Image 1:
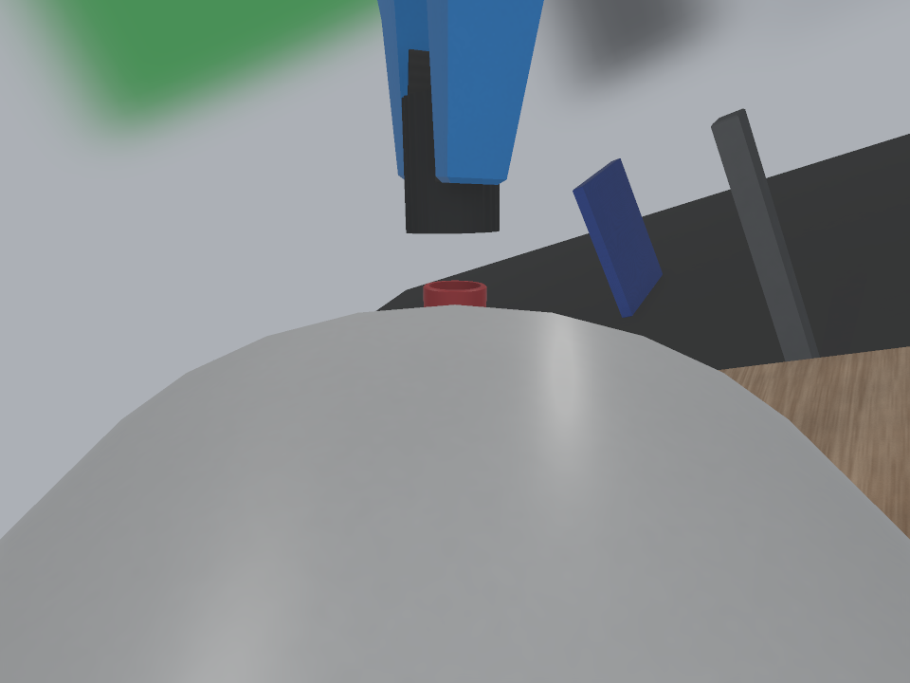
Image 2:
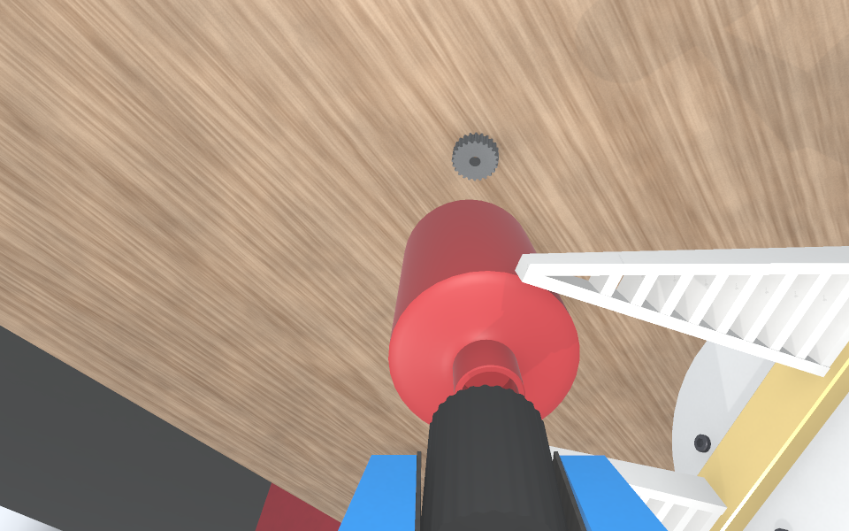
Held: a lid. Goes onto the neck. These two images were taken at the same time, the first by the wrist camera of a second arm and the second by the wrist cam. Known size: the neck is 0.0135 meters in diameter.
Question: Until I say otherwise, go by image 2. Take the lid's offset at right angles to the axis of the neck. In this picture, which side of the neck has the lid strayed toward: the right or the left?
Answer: It has strayed toward the left.
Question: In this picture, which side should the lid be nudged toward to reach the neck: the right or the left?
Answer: It should be nudged toward the right.
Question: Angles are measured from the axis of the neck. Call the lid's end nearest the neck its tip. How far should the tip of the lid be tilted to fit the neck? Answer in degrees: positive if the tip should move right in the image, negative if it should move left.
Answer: -2.8°
